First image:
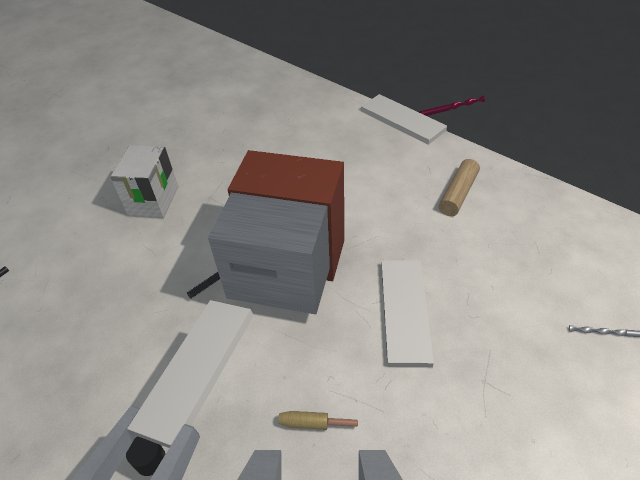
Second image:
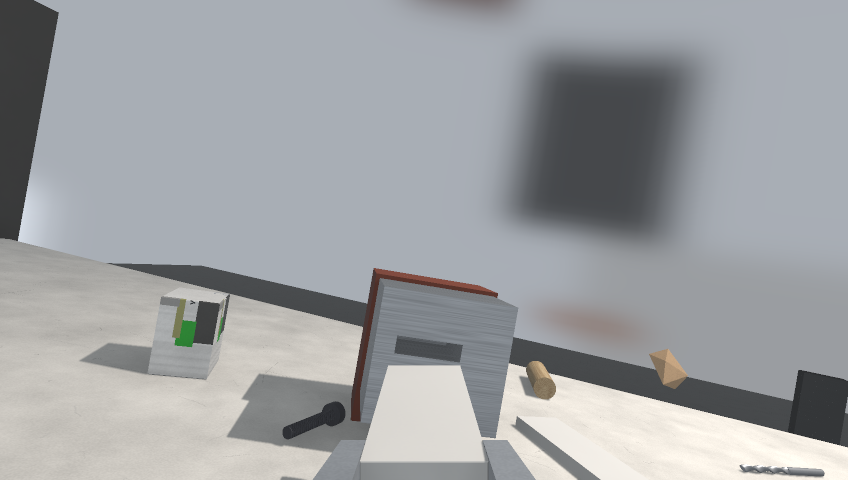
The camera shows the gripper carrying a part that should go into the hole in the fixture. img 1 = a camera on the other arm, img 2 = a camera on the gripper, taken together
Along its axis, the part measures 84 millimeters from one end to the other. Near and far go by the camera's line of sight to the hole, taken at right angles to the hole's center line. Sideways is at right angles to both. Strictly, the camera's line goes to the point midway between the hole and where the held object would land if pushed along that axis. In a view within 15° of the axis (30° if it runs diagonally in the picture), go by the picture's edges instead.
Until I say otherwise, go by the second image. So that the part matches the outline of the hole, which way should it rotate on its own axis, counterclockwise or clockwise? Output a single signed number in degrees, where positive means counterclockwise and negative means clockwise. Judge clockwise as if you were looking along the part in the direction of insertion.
-10
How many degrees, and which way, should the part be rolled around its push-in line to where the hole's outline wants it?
10° clockwise.
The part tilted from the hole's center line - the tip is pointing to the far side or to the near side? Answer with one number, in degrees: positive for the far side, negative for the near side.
5
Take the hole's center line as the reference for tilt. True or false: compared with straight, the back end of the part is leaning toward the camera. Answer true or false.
true
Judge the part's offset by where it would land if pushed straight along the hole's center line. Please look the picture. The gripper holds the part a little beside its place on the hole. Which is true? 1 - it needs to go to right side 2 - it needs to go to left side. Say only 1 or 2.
1
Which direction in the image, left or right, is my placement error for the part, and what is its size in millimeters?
Left, 6.7 mm
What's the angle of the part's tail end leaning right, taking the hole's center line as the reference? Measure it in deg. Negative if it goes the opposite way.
-7
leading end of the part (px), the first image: (231, 307)
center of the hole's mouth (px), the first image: (253, 270)
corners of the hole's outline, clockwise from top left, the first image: (229, 262), (276, 270), (277, 278), (231, 270)
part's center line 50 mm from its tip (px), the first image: (187, 380)
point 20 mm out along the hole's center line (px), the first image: (242, 296)
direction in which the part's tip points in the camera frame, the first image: [0.37, -0.70, 0.60]
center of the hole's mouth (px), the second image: (428, 349)
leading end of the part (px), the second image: (424, 372)
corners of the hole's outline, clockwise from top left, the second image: (397, 335), (462, 345), (459, 362), (394, 353)
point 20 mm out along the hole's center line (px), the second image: (436, 360)
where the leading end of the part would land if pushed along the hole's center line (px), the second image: (415, 356)
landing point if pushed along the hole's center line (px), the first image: (246, 273)
